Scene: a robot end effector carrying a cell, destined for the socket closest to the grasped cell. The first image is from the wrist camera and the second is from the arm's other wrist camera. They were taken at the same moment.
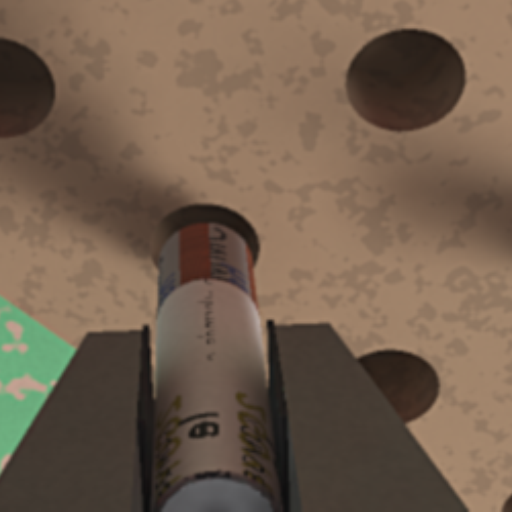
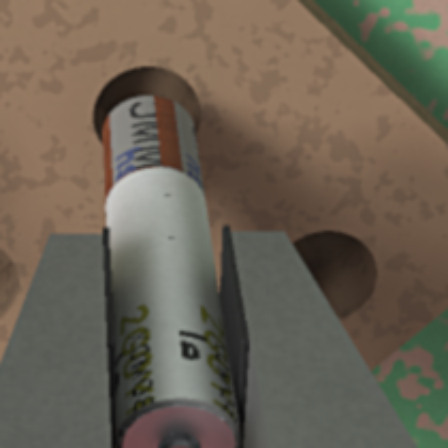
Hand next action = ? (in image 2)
Swing the cell's rear end 3.6 degrees right and 10.8 degrees closer to the camera, pivoting on its tip. Then push it straight in.
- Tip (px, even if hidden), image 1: (205, 264)
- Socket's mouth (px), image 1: (204, 248)
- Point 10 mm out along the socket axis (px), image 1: (204, 307)
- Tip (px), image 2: (148, 131)
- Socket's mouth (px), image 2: (146, 116)
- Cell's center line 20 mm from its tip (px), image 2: (160, 251)
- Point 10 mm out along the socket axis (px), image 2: (154, 154)
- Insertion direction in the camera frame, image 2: [0.01, -0.30, 0.95]
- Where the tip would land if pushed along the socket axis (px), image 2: (145, 119)
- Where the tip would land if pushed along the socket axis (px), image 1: (205, 245)
